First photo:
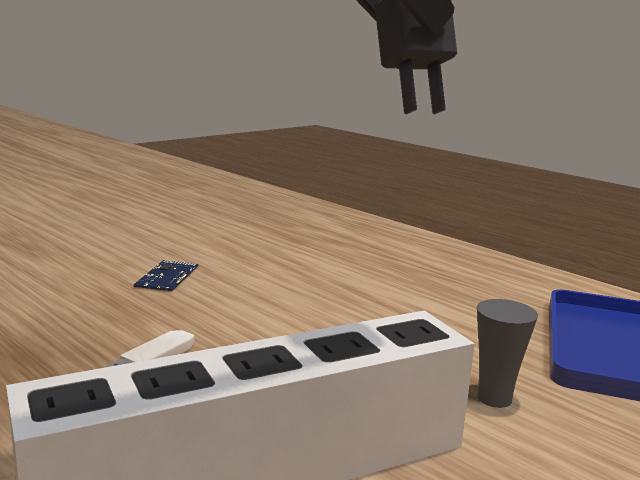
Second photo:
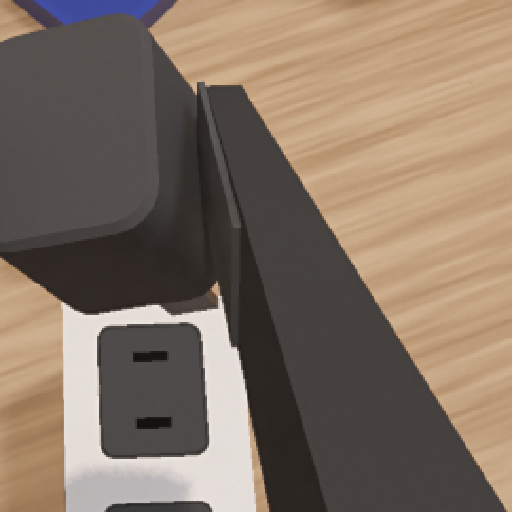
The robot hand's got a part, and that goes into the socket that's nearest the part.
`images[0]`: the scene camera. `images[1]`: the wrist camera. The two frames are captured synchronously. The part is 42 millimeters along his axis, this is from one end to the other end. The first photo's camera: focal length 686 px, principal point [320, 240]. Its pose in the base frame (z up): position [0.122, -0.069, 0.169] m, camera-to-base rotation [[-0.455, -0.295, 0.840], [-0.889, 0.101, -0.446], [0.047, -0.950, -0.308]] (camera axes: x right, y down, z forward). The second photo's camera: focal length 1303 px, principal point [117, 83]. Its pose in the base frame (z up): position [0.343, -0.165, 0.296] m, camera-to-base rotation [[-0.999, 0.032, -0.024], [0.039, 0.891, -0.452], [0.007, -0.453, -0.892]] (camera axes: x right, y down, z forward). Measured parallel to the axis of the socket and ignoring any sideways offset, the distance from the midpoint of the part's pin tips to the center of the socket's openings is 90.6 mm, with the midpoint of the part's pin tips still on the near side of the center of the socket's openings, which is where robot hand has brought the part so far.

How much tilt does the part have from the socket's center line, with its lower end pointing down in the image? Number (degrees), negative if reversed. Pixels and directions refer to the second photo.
0
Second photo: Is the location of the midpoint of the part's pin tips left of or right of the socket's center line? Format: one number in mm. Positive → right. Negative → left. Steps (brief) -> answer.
Lower end at [192, 259], socket at [151, 389]
Gap along the axis ≈ 90.6 mm
Pushed straight in, it lands at [164, 418]
Its miss has a component of 12.4 px right
Scale that way ≈ 5.26 px/mm
Offset = 12.4 / 5.26 = 2.4 mm
So: +2.4
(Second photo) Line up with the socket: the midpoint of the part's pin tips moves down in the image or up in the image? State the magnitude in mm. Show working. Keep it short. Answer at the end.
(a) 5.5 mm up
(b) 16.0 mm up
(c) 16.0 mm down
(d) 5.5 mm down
Lower end at [192, 259], socket at [151, 389]
Gap along the axis ≈ 90.6 mm
Pushed straight in, it lands at [164, 418]
Its miss has a component of 29.1 px down in the image
Scale that way ≈ 5.28 px/mm
Offset = 29.1 / 5.28 = 5.5 mm
So: a
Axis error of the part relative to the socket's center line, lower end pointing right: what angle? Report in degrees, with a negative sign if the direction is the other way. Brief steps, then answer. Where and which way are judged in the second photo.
Lower end at [192, 259]
30 mm back along its center line: [104, 172]
If it were straight, that would be at [208, 165]
The difference has a component of 103.6 px left
At about 9.31 px/mm, that's 103.6 / 9.31 = 11.1 mm
Its tail end leans asin(11.1 / 30) = 22° that way, so its lower end points right
So: +22
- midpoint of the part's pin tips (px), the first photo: [425, 112]
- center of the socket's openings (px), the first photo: [412, 332]
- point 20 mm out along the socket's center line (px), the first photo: [416, 287]
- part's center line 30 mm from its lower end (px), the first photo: [415, 31]
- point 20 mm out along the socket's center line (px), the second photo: [155, 361]
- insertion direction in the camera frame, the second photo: [-0.01, 0.45, 0.89]
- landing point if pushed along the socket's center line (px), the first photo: [404, 336]
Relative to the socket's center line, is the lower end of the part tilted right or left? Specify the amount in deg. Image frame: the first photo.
right, 12°
